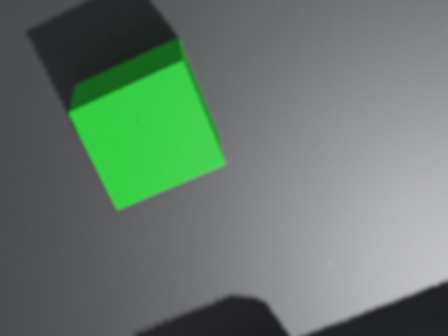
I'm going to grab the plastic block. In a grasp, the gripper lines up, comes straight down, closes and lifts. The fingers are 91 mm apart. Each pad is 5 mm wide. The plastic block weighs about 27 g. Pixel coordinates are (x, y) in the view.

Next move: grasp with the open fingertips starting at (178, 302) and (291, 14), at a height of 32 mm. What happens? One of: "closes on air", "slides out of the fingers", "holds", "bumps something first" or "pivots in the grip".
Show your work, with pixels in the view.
Way in: clear.
Between the pads: nothing. They close 6 mm short of it.
Answer: closes on air
